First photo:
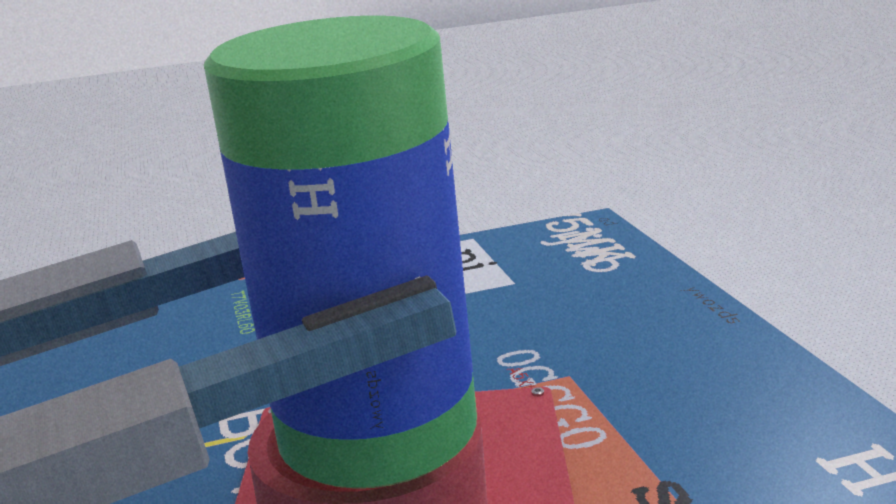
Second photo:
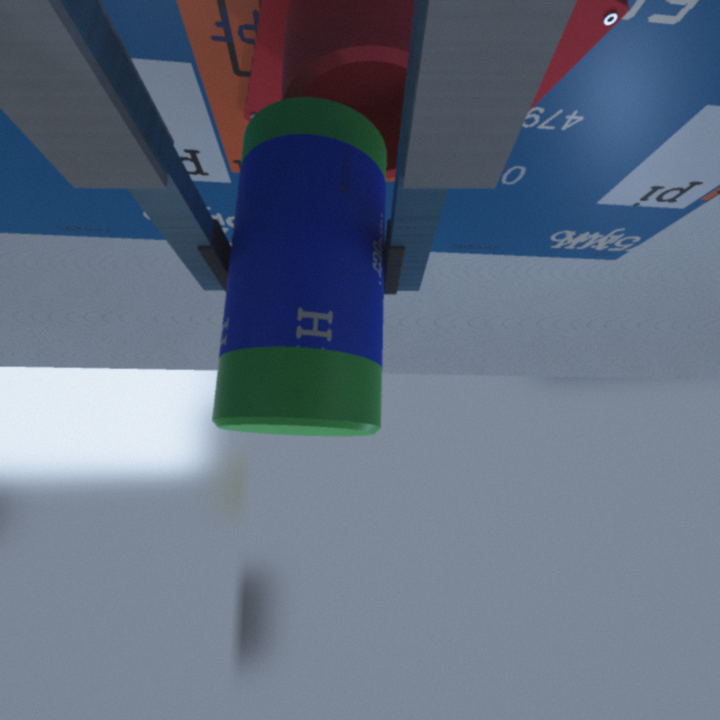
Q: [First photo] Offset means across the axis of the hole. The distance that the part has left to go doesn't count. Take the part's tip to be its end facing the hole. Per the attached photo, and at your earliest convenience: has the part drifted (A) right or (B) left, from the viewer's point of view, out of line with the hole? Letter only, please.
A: A
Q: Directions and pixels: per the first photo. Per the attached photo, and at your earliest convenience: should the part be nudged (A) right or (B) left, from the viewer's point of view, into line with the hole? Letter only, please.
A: B
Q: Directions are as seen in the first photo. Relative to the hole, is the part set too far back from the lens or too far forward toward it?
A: Too far forward toward the lens, 20.8 mm.
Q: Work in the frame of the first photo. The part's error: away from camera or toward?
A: Toward the camera.
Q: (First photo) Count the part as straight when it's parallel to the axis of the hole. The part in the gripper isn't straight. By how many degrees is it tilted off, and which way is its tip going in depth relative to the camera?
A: 2°, tip away from the camera
